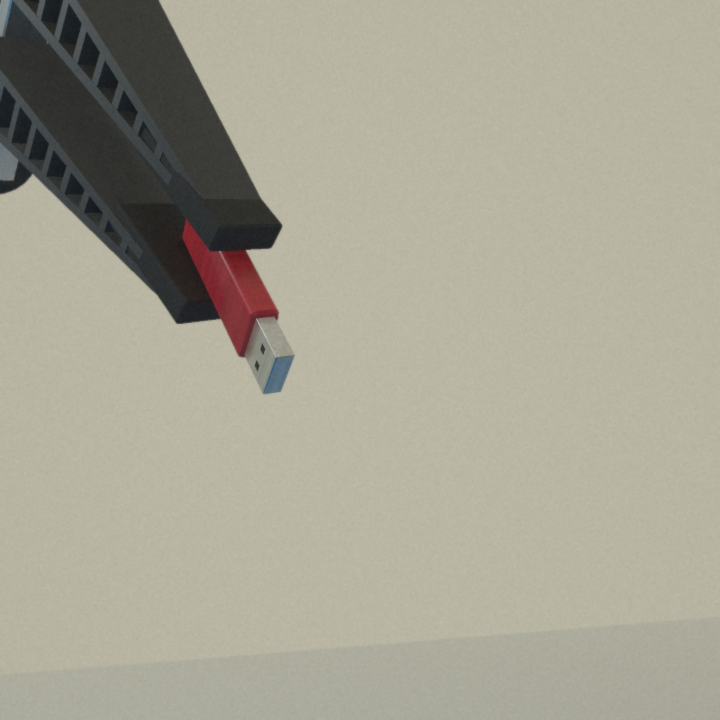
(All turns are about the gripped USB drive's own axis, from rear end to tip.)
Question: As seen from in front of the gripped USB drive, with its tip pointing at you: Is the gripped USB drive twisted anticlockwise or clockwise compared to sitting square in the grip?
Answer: Anticlockwise
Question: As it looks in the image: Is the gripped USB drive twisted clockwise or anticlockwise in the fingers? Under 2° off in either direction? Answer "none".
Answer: Anticlockwise
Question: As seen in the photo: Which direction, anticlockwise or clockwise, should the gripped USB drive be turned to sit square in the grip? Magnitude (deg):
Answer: Clockwise, 9.8°
